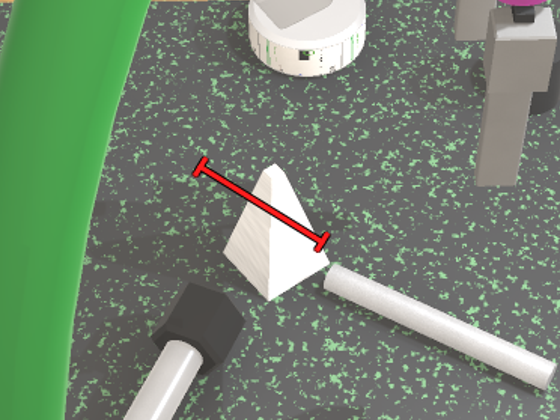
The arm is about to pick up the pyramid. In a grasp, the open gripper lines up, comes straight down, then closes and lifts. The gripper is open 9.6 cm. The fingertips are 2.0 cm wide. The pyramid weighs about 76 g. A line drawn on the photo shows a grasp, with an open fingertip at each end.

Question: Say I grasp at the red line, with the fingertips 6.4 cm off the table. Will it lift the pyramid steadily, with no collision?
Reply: Yes
